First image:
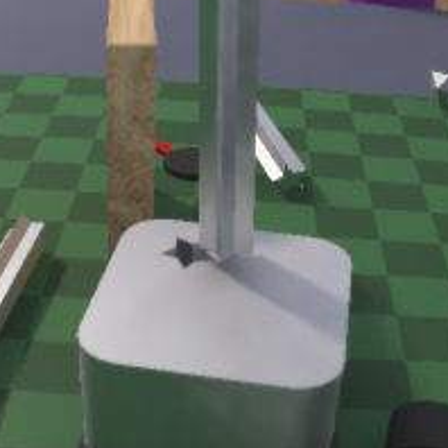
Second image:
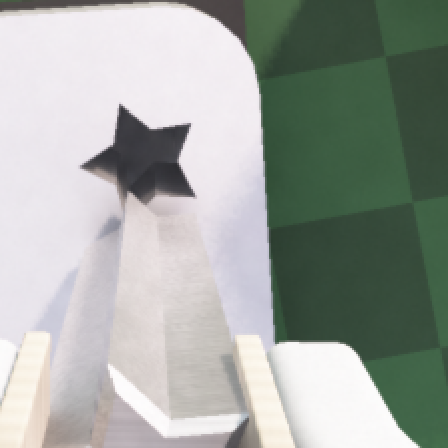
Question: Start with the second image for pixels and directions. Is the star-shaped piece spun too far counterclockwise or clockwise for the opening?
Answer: Clockwise

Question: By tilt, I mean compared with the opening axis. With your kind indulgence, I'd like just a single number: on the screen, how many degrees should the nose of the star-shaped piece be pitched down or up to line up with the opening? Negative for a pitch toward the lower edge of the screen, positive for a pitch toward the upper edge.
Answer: +2.6°

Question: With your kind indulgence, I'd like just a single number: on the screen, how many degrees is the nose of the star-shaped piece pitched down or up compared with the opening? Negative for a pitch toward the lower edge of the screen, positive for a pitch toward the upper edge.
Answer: -2.6°

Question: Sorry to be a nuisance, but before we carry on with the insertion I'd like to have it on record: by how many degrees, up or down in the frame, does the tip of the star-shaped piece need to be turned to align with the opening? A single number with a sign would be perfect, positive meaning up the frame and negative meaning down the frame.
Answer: +2.6°

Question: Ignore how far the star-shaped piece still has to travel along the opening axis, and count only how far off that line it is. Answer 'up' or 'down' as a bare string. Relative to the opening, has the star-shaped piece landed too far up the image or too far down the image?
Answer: down

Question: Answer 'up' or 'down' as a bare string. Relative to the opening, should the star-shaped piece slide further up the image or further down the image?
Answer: up

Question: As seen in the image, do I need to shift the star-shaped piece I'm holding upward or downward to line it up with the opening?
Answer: upward
